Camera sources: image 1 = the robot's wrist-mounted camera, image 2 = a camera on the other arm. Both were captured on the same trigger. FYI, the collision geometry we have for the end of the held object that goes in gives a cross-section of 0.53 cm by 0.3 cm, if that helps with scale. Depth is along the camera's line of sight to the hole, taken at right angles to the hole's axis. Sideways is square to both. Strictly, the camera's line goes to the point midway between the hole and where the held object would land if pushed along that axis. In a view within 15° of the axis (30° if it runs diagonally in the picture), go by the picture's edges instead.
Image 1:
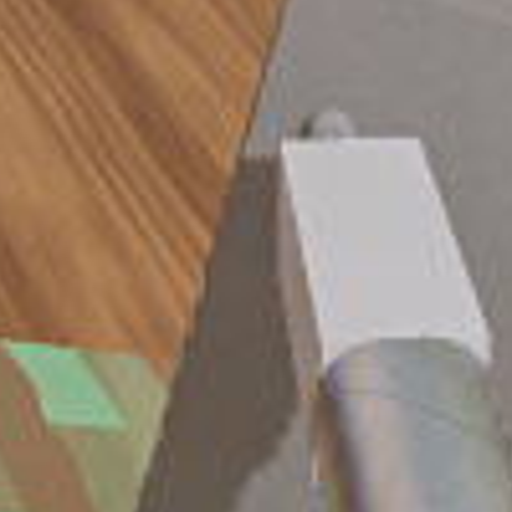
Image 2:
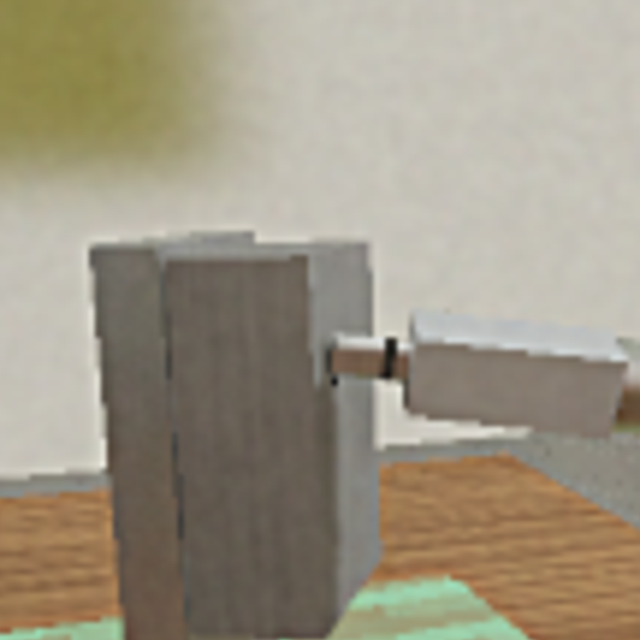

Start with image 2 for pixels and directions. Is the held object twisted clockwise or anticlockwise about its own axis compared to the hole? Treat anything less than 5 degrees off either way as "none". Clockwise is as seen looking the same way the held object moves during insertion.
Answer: Anticlockwise
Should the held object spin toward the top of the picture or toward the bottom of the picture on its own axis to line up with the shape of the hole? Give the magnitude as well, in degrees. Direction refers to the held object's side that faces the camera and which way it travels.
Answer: Up, 15 degrees
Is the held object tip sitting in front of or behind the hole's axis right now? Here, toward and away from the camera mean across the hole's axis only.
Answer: In front
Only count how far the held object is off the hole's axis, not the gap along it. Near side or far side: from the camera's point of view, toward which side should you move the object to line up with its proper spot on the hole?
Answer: Far side
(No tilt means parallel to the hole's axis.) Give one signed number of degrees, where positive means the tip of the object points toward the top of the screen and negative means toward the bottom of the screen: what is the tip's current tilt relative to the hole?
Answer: 6
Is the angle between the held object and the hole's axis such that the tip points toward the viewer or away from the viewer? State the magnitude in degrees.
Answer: Toward, 17 degrees
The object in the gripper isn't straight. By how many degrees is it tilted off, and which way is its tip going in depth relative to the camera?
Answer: 17°, tip toward the camera
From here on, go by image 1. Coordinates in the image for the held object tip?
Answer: [330, 142]
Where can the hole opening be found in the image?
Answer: [376, 179]
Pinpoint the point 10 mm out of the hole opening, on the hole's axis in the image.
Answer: [364, 219]
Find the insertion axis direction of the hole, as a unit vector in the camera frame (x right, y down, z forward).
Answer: [0.05, -0.42, 0.91]
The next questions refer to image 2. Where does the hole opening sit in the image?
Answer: [333, 363]
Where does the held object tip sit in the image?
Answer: [332, 353]
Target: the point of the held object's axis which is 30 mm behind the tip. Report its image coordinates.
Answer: [575, 380]
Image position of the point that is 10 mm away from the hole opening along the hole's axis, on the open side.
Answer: [414, 363]
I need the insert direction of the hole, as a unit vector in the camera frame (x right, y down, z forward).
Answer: [-0.99, -0.02, 0.13]
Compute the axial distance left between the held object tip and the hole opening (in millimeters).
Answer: 0.8 mm
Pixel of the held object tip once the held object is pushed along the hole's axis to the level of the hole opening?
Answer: [325, 353]
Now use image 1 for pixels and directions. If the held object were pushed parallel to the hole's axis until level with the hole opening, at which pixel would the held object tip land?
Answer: [331, 139]
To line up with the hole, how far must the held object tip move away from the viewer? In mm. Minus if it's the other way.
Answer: 1.6
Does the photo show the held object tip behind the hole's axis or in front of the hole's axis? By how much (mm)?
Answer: In front, 1.6 mm
